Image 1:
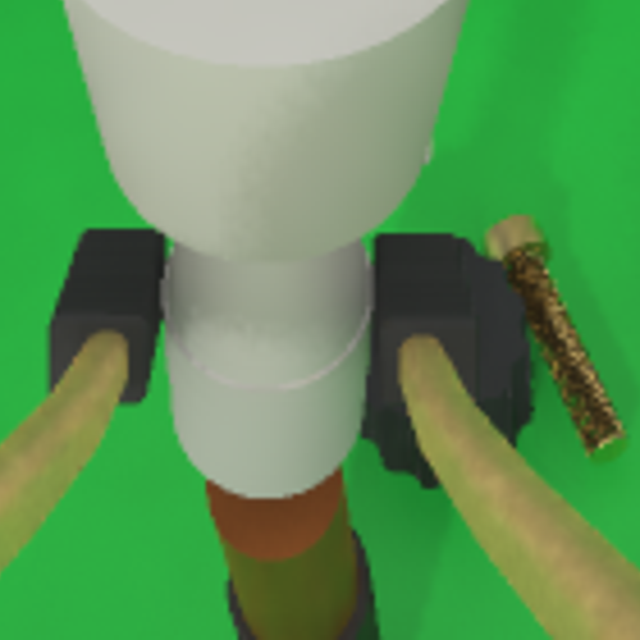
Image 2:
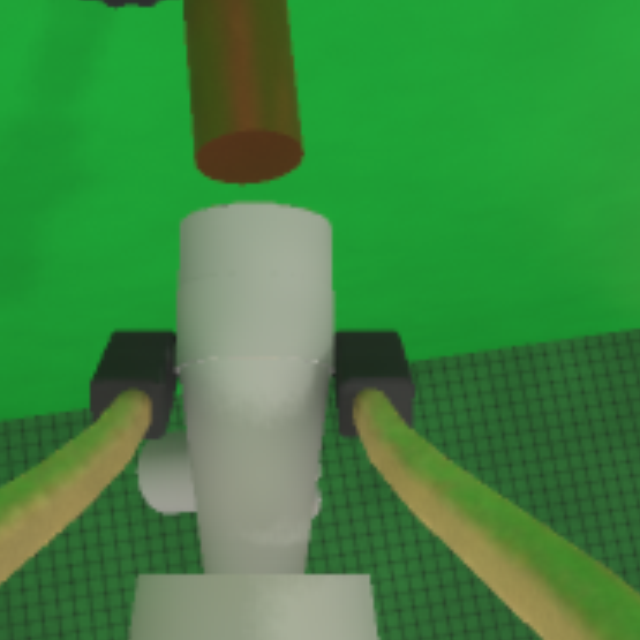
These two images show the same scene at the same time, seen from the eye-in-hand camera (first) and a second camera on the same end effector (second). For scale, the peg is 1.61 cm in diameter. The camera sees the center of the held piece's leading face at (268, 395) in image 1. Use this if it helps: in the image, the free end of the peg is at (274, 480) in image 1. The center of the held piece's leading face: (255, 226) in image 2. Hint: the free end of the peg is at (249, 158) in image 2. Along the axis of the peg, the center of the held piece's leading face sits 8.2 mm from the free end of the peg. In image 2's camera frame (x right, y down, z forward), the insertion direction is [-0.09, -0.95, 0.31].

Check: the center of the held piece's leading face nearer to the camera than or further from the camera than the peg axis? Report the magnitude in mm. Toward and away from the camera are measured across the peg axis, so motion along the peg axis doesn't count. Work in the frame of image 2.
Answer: 6.0 mm further
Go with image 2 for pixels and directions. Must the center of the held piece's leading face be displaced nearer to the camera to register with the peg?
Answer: Yes
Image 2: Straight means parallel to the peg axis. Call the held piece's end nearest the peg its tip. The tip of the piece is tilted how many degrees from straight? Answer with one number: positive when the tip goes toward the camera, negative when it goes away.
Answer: +7°
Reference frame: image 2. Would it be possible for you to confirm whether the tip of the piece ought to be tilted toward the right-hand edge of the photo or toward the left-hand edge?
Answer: It ought to be tilted toward the left-hand edge.
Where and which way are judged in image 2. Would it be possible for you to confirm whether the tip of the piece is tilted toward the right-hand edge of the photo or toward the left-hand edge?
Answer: It is tilted toward the right-hand edge.
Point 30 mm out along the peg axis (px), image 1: (247, 370)
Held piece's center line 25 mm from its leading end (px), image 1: (268, 267)
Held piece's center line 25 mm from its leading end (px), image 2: (255, 391)
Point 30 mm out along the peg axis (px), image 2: (267, 351)
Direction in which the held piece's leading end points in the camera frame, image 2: [0.00, -0.98, 0.19]
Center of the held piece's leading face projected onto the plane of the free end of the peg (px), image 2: (251, 177)
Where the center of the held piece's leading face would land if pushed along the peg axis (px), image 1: (274, 424)
